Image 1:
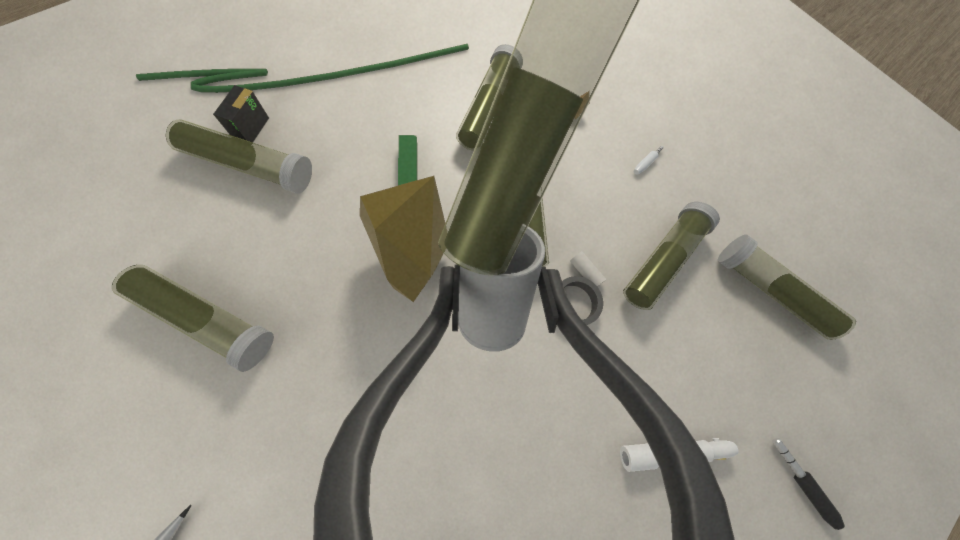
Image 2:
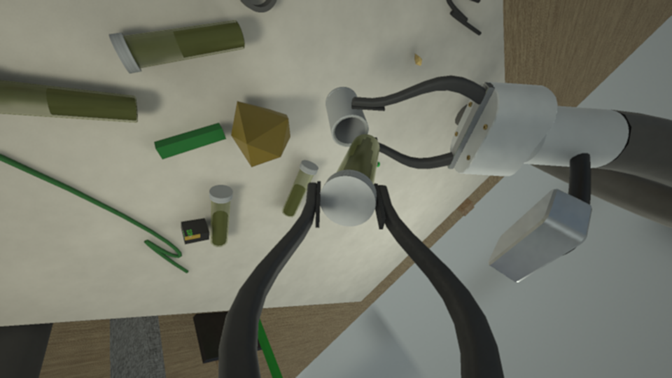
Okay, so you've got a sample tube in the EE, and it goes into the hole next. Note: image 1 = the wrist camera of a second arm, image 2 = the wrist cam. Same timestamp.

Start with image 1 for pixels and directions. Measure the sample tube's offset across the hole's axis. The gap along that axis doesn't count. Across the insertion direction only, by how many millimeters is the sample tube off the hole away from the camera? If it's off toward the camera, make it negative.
-15.5 mm
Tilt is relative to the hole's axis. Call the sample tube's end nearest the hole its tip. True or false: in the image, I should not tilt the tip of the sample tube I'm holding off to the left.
True
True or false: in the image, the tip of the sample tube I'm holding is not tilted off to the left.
False
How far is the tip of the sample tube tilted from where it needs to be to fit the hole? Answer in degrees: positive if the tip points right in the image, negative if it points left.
-18°
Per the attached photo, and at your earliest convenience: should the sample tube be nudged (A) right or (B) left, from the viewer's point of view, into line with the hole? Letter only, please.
A
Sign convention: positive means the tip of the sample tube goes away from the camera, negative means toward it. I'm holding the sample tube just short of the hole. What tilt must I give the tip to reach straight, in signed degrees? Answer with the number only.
23
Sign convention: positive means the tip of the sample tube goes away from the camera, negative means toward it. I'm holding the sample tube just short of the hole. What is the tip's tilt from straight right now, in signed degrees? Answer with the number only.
-23
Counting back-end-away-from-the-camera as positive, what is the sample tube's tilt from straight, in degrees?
23 degrees
